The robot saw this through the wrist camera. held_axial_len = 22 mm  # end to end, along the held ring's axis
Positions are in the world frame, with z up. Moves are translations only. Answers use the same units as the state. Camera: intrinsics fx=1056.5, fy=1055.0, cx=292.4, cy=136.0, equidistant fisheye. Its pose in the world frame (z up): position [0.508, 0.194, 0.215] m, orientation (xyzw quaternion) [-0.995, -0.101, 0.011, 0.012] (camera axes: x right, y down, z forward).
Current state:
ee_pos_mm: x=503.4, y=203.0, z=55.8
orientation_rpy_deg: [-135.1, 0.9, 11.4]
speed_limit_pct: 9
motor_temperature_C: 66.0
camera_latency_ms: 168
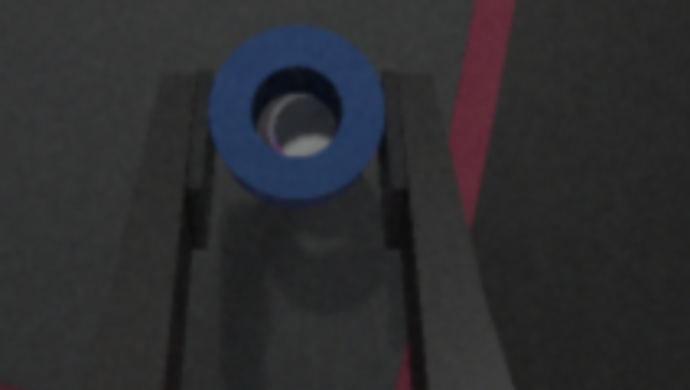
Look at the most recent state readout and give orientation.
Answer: [-135.1, 0.9, 11.4]
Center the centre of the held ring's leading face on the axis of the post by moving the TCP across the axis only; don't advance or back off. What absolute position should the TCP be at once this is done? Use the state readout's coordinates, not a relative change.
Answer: x=504.8, y=204.0, z=55.8
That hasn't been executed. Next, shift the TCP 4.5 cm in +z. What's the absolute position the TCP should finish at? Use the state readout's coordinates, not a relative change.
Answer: x=503.4, y=203.0, z=100.8
